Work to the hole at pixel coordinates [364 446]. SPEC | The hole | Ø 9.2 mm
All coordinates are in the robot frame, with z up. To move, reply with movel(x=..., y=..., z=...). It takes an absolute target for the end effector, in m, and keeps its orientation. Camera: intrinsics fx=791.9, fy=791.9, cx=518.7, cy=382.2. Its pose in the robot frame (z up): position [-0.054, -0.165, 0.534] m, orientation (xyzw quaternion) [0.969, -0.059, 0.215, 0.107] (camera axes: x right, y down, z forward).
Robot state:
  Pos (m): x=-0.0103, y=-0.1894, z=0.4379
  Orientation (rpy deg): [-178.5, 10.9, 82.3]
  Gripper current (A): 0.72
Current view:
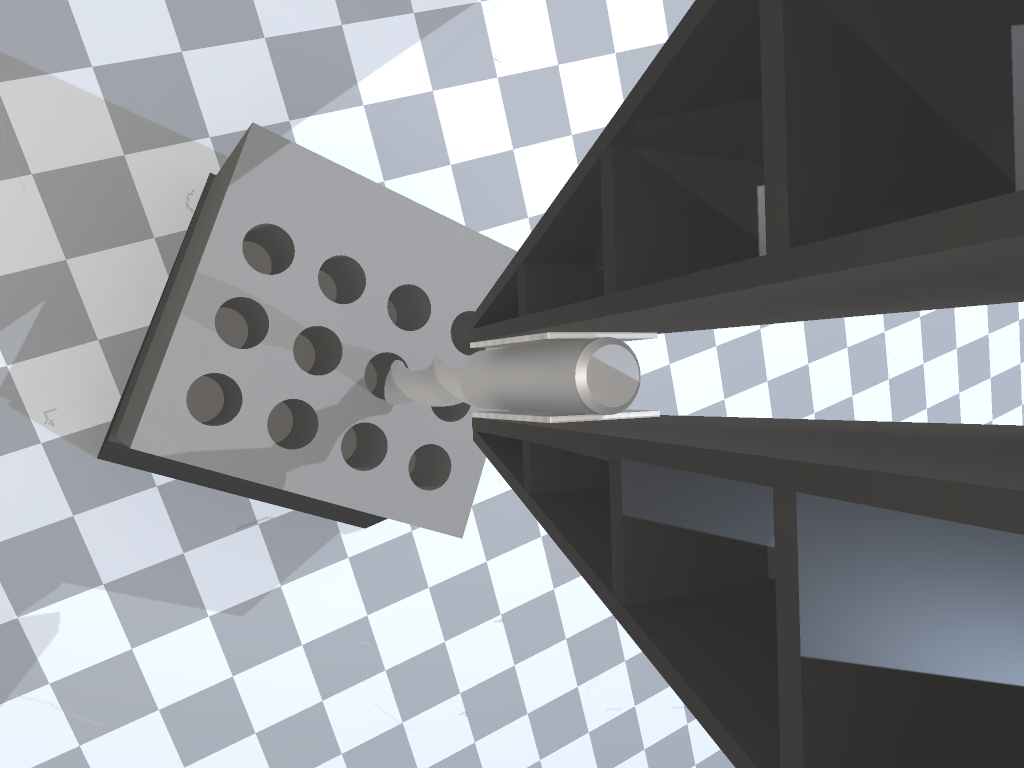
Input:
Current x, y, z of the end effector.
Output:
x=-0.0103, y=-0.1894, z=0.4379
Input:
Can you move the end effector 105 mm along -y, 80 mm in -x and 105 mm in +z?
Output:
movel(x=-0.0903, y=-0.2944, z=0.5429)
